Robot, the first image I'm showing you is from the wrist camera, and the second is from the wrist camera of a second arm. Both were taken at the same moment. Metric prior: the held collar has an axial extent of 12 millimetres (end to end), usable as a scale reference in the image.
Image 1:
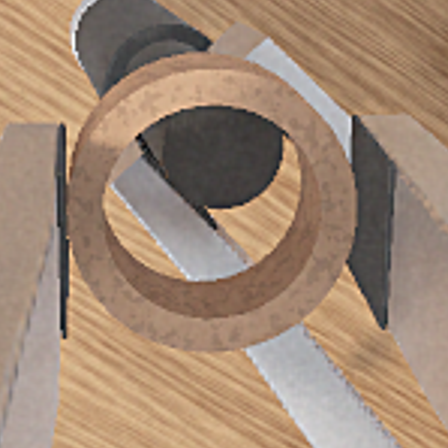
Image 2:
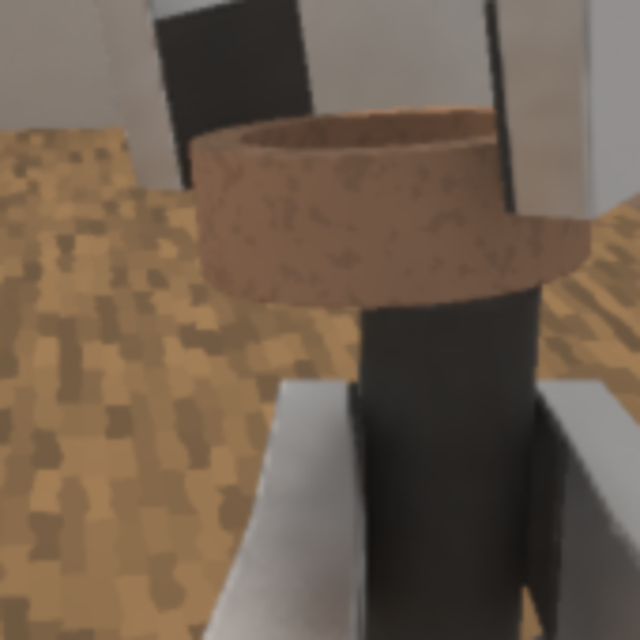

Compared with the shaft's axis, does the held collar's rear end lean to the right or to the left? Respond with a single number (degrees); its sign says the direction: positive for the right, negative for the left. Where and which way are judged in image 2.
-5
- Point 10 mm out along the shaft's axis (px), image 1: (242, 170)
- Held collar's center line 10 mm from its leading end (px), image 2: (387, 150)
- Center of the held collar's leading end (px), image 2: (393, 260)
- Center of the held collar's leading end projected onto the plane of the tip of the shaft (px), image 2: (393, 284)
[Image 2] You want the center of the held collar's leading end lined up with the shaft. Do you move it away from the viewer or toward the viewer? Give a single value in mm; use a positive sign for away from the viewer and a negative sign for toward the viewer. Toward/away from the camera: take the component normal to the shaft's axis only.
1.1
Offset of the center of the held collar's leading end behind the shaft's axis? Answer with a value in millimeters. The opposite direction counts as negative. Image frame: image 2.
-1.1
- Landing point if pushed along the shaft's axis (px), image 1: (197, 179)
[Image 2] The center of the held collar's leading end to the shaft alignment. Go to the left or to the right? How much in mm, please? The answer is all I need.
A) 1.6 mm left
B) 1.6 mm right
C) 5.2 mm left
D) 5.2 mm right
D
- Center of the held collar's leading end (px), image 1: (201, 184)
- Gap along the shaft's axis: 2.3 mm
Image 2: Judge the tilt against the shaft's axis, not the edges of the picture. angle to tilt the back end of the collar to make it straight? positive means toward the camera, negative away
+4°
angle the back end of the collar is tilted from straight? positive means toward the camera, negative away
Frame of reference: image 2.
-4°
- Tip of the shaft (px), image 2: (450, 283)
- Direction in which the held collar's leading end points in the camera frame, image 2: [0.07, 0.98, 0.21]
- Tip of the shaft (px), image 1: (223, 149)
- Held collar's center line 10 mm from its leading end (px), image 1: (210, 208)
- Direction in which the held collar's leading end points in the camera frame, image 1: [-0.02, -0.12, 0.99]
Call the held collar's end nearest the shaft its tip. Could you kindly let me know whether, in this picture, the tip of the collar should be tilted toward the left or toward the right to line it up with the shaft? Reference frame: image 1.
The tip should be tilted toward the left.
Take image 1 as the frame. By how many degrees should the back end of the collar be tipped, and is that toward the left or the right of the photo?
6°, toward the right.
